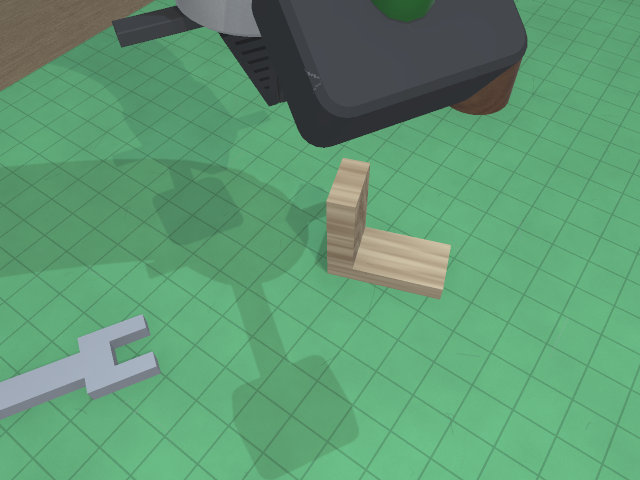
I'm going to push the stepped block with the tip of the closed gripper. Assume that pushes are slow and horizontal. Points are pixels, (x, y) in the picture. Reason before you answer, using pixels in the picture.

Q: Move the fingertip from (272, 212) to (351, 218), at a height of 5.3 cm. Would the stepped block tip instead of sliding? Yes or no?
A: Center of mass: (367, 236)
The push is 5.3 cm up, and the edge of the base is 4.4 cm past the center of mass.
Tipping takes table friction over about 0.8, and most tables have less.
Answer: No
